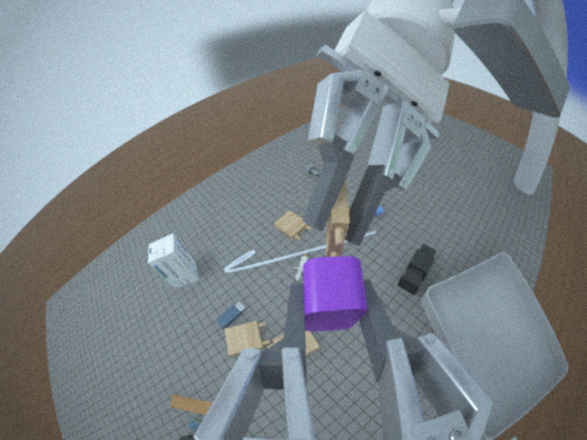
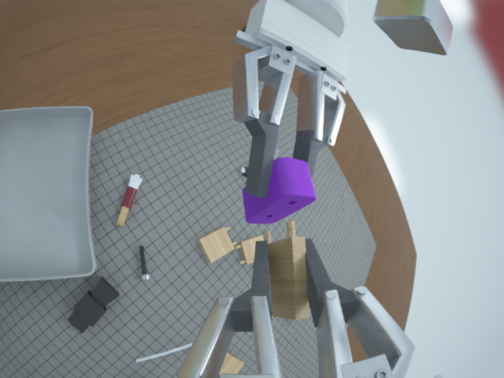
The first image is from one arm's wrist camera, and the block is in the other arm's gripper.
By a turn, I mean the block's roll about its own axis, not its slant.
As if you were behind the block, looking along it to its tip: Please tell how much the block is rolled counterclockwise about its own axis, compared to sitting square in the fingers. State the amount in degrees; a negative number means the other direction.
-31
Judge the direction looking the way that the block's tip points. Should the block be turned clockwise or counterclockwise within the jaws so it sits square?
Counterclockwise
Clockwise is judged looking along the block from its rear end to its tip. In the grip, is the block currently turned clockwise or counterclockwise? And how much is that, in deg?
Clockwise, 31°
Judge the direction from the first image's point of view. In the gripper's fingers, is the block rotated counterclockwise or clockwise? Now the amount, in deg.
Counterclockwise, 31°
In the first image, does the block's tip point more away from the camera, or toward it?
Toward
